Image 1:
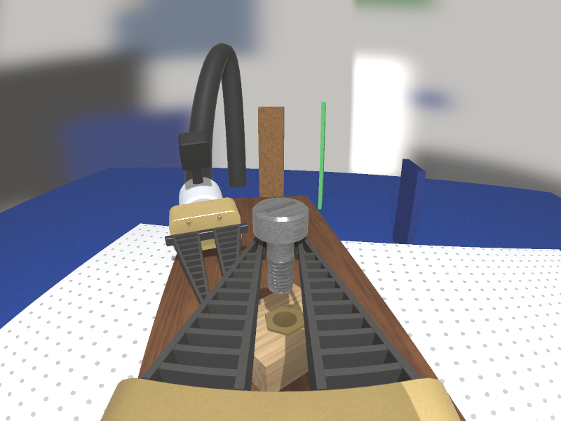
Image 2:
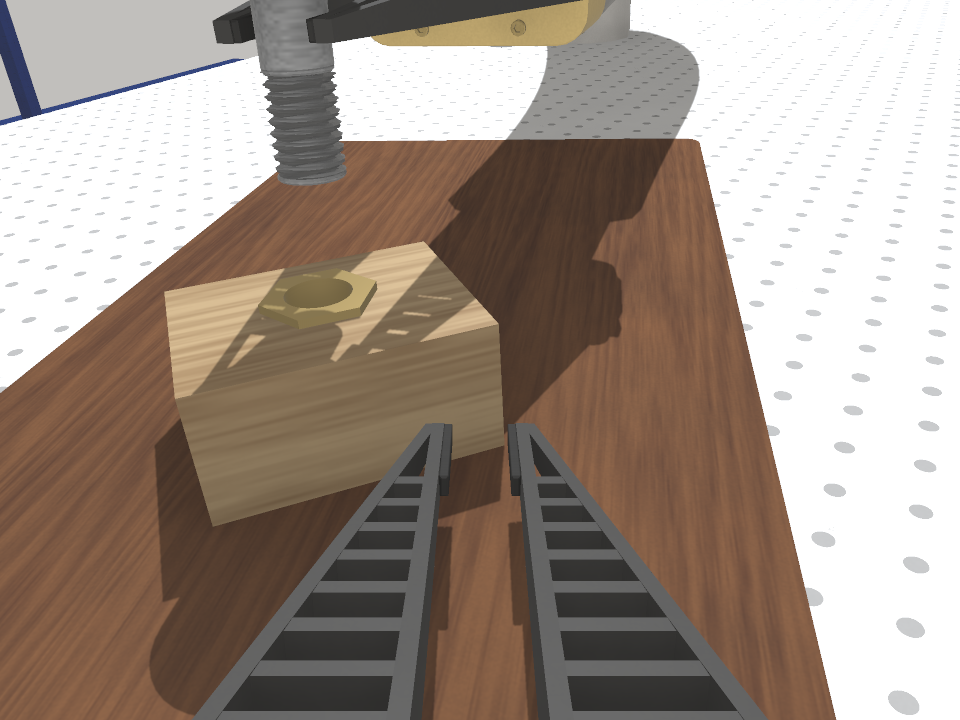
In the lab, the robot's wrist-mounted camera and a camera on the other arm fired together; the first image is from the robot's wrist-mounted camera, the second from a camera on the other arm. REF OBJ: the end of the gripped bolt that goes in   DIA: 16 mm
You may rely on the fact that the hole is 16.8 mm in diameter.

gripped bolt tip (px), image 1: (280, 286)
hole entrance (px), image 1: (284, 319)
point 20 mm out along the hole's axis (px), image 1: (284, 296)
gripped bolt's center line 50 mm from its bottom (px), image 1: (280, 213)
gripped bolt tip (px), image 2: (312, 177)
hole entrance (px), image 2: (318, 292)
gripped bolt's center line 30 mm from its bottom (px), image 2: (293, 34)
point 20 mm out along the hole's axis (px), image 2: (304, 214)
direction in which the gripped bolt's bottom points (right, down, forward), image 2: [0.04, 0.89, 0.46]
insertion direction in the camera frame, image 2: [0.05, 0.86, 0.51]
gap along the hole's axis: 28.6 mm
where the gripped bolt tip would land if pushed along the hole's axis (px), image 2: (331, 291)
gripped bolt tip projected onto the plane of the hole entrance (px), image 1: (280, 320)

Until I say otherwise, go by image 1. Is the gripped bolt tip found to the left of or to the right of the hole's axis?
left

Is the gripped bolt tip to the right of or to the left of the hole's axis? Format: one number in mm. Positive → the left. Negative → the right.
+3.0

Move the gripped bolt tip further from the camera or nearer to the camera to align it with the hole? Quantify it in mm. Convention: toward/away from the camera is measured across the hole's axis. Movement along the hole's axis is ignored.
further, 1.2 mm

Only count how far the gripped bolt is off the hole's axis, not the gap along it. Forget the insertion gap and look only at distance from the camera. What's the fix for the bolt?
Move it away from the camera.

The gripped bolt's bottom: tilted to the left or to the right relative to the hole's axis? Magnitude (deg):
0 degrees

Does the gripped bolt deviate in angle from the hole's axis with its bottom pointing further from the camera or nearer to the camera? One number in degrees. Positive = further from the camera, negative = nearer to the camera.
+3

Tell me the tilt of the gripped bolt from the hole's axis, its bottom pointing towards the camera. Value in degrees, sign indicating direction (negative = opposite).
-3

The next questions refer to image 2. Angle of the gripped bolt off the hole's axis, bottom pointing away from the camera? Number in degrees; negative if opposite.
-3

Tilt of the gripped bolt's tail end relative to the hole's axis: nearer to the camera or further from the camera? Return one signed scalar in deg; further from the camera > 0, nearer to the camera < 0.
+3
